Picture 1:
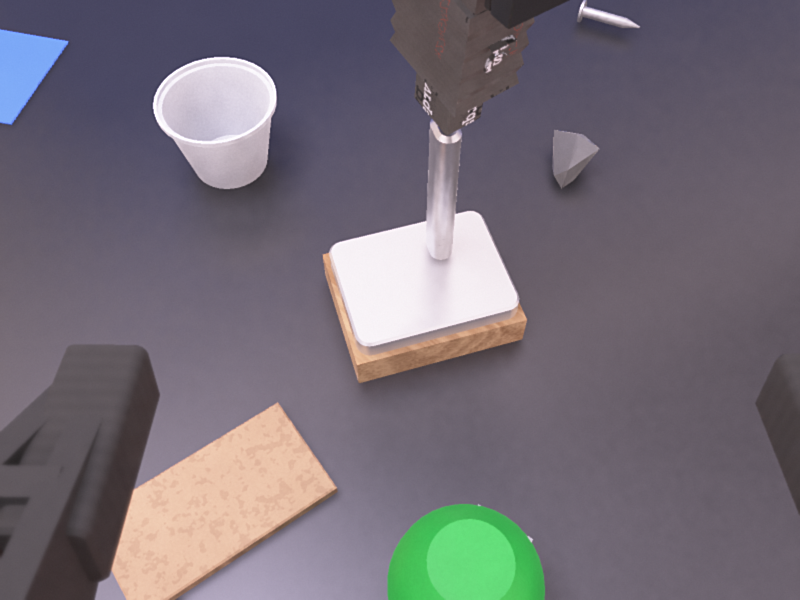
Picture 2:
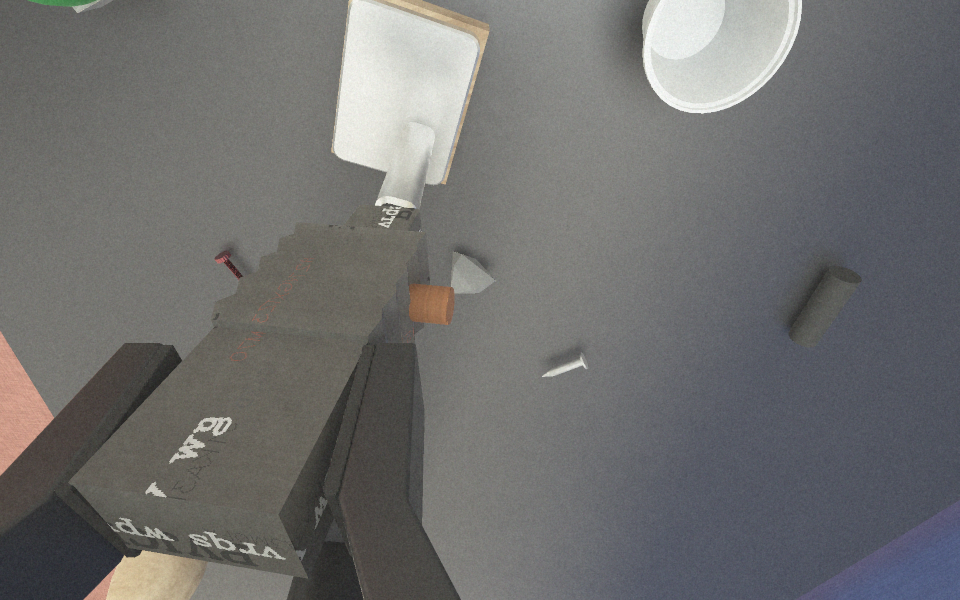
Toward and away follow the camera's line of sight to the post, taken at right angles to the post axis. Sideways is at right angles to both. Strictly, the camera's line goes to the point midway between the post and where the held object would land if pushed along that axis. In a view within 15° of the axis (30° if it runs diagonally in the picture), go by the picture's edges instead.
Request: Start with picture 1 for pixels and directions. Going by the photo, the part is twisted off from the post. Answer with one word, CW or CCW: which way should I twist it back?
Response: CW
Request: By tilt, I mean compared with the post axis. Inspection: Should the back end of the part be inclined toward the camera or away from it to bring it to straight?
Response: The back end should be inclined 9° away from the camera.
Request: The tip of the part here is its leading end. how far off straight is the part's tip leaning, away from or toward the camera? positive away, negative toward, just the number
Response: +9°
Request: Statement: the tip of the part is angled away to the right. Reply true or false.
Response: false
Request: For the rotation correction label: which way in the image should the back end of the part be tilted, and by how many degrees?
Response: Left, 3°
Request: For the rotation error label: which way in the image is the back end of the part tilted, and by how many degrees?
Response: Right, 3°
